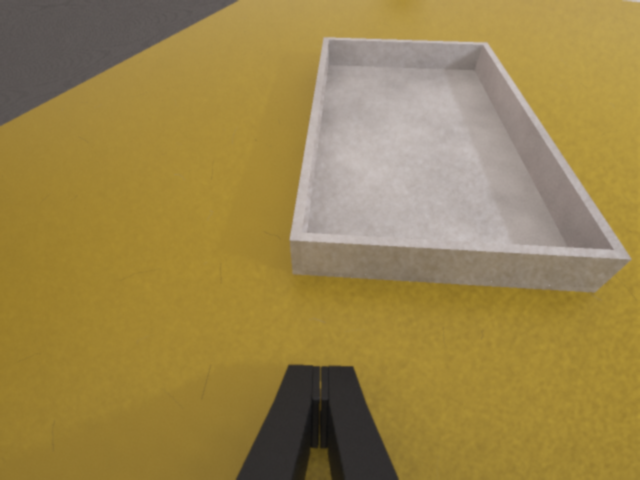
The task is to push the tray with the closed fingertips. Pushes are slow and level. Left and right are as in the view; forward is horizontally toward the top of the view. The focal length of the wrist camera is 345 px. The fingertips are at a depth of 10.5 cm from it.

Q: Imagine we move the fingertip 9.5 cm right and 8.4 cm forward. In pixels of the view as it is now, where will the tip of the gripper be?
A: (524, 201)

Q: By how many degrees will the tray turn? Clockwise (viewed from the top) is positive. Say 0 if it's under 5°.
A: -21
